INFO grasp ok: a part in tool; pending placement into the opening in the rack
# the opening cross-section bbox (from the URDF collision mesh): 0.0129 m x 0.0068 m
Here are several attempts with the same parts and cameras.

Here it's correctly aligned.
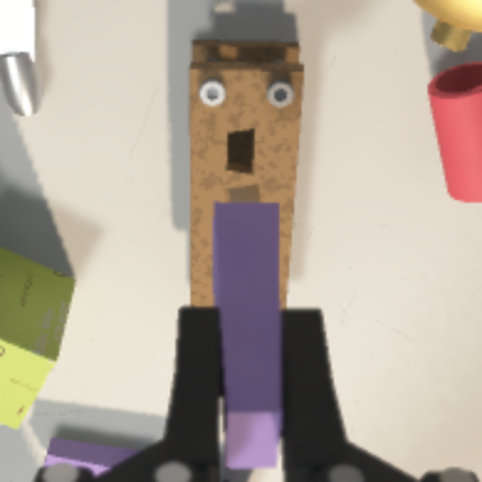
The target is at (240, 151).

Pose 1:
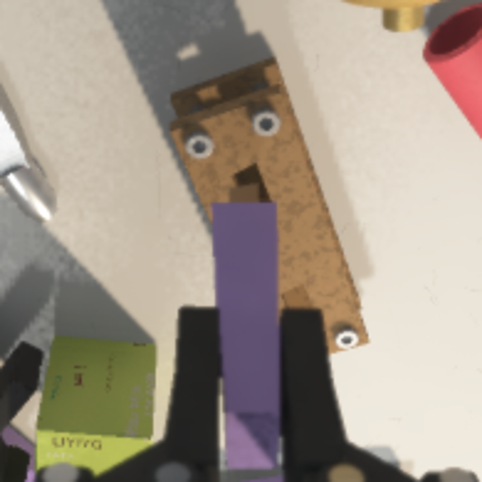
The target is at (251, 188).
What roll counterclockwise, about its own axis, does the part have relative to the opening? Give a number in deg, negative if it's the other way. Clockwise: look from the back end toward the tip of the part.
-19
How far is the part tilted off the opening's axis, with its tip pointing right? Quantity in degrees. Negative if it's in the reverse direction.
1
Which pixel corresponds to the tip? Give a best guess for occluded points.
(243, 207)
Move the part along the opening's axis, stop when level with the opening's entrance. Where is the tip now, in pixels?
(240, 172)

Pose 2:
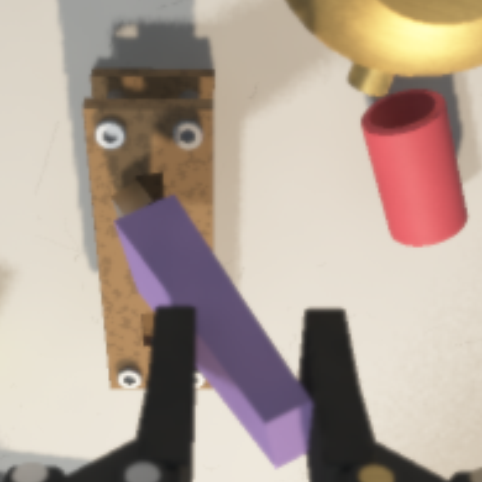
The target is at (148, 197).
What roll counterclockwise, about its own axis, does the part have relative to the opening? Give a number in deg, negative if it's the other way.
12
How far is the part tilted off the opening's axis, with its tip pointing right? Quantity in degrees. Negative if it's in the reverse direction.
-24
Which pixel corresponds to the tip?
(129, 207)
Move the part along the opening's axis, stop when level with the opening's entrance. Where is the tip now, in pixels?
(130, 199)

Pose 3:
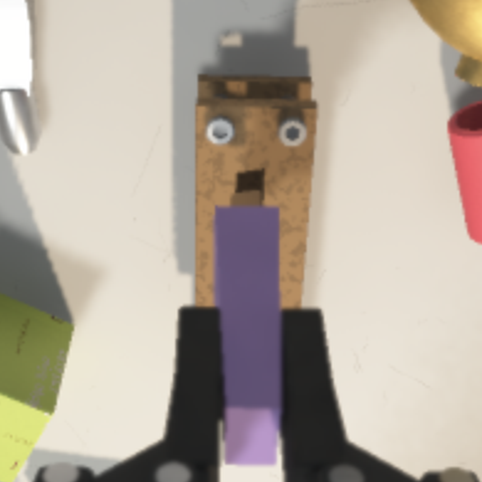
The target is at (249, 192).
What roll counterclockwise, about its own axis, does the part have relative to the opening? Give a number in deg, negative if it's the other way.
0
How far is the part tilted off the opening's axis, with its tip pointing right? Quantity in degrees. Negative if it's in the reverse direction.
0
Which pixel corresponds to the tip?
(244, 213)
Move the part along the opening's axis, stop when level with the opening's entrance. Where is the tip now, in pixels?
(243, 192)

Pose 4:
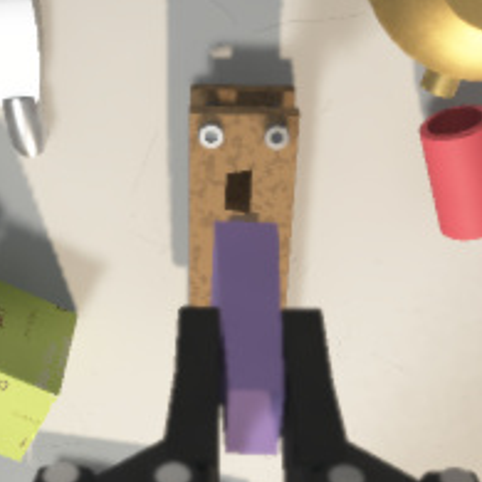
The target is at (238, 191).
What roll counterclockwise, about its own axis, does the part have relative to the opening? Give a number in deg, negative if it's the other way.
-2
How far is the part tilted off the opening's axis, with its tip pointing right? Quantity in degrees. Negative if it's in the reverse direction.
0
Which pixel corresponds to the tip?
(241, 236)
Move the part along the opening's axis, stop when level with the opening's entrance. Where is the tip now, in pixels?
(239, 180)

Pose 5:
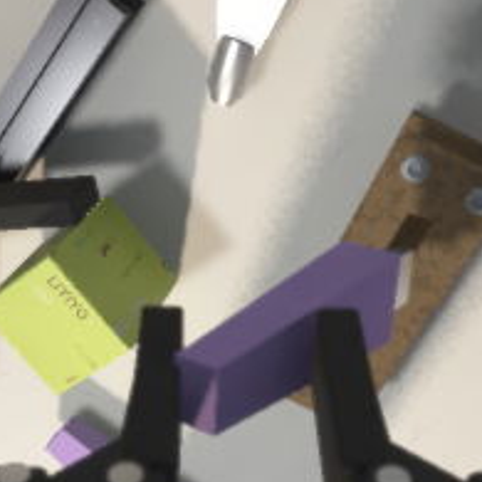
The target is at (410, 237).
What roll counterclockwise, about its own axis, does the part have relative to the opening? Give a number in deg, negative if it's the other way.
23
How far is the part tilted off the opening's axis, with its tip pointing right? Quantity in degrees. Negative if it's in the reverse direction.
21
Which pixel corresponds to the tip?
(398, 271)
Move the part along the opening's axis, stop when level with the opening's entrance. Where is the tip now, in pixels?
(404, 242)

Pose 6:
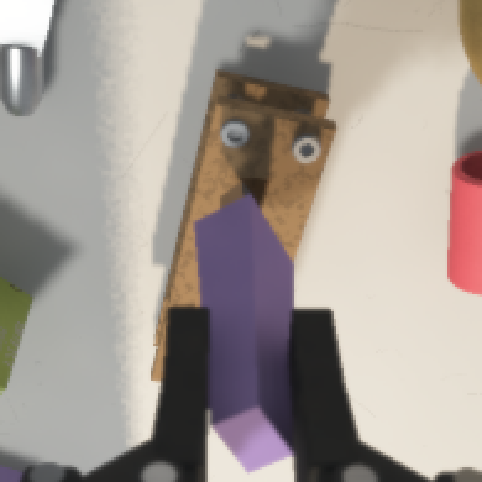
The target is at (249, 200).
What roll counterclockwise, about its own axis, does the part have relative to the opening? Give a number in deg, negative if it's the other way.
43
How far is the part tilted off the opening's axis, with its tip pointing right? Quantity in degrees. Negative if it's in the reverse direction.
0
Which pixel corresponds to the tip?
(243, 207)
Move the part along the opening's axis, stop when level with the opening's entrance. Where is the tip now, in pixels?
(242, 196)

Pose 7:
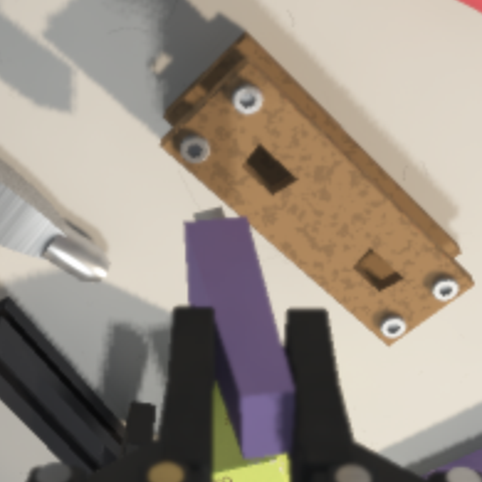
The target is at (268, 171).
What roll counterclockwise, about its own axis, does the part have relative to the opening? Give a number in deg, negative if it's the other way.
-44
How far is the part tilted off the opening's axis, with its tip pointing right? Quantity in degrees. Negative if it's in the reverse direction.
-8
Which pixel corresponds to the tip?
(208, 231)
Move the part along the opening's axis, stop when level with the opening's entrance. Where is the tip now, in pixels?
(208, 219)
